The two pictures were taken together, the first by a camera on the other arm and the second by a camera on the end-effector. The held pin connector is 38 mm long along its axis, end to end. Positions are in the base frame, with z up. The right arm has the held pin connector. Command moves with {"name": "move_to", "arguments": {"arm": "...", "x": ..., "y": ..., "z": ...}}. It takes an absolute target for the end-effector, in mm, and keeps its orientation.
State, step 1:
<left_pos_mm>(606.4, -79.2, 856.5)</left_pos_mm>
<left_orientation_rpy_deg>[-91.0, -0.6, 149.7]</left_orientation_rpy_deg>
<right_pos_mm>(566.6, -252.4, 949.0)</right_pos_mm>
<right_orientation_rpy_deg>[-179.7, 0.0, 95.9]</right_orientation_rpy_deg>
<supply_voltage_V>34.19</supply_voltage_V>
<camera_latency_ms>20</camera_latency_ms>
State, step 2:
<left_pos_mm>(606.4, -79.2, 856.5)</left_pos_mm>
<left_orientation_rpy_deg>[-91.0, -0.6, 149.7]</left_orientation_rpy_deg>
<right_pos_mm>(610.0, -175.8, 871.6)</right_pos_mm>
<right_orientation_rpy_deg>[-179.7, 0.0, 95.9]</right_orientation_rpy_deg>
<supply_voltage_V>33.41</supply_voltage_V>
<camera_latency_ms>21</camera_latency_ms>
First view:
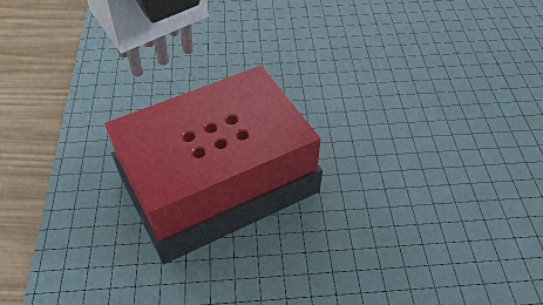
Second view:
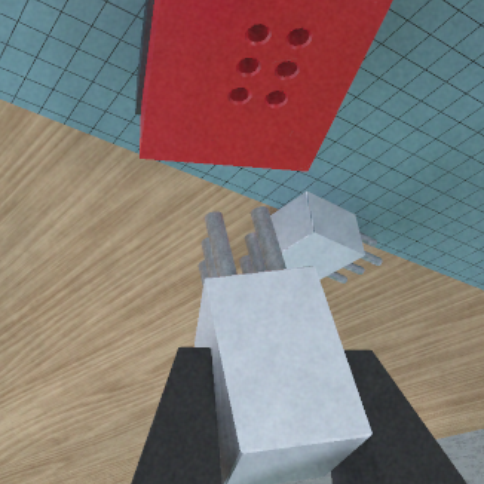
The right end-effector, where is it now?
(610.0, -175.8, 871.6)
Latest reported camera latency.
21 ms
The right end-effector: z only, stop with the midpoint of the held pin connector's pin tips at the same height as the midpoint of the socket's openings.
{"name": "move_to", "arguments": {"arm": "right", "x": 610.0, "y": -175.8, "z": 837.3}}
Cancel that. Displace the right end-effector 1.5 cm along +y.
{"name": "move_to", "arguments": {"arm": "right", "x": 610.0, "y": -160.8, "z": 871.6}}
